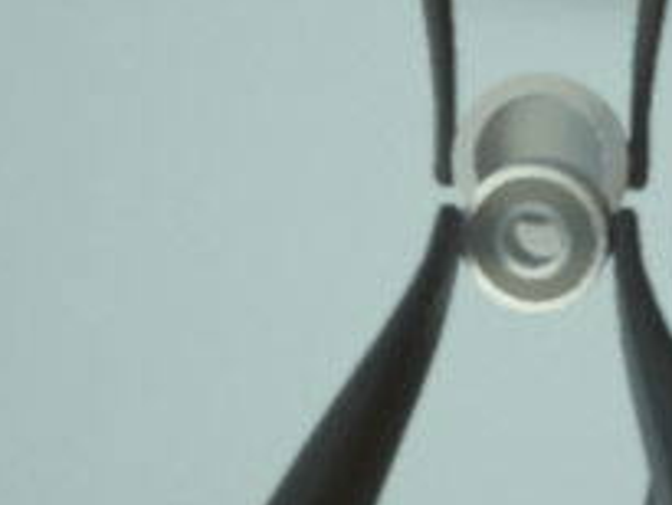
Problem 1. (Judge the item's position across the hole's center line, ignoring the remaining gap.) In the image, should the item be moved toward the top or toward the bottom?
Top

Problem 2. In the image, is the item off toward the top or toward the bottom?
Bottom

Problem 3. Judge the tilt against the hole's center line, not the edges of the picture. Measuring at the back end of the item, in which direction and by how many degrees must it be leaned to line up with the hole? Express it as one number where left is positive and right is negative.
-11°

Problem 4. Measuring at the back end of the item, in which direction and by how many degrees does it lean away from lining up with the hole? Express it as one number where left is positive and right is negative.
+11°

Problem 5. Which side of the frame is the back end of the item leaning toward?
Left

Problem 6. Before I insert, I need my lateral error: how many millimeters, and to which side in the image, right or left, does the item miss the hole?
1 mm, right

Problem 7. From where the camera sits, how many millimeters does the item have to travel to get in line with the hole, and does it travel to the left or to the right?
1 mm, to the left

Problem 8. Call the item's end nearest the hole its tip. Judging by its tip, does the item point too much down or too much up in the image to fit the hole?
up

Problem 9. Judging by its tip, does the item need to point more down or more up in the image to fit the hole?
down

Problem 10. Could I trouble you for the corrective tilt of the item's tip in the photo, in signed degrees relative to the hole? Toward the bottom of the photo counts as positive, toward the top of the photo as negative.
+13°
